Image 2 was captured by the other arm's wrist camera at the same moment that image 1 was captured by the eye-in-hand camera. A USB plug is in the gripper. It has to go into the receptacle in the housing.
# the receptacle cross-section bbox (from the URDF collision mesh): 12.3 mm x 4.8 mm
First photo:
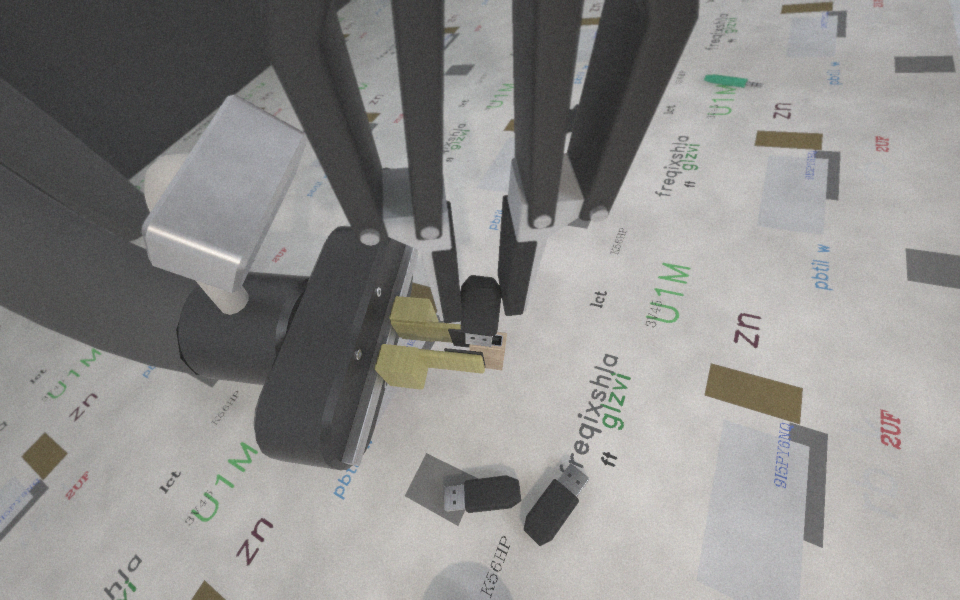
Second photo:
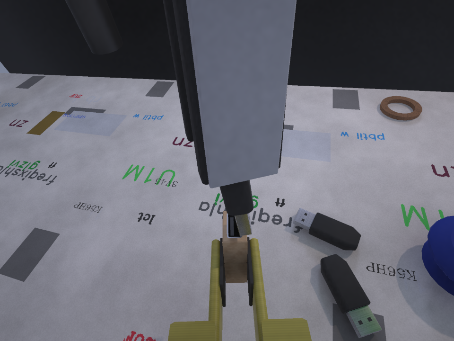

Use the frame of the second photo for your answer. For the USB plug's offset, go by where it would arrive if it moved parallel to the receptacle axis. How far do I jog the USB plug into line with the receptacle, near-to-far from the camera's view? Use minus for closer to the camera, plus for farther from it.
+3.8 mm
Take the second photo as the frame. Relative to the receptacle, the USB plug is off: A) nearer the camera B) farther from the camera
A
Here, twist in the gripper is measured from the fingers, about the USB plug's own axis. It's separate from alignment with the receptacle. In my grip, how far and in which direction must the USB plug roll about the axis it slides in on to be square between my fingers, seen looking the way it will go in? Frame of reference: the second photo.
15.3° counterclockwise
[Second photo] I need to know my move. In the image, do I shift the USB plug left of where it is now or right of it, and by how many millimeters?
Left of it, 4.1 mm
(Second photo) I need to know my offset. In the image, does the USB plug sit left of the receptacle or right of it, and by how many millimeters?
Right of it, 4.1 mm
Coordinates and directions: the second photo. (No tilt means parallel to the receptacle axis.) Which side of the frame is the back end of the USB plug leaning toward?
Left
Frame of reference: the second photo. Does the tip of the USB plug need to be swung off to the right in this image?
No.
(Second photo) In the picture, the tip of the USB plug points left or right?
right
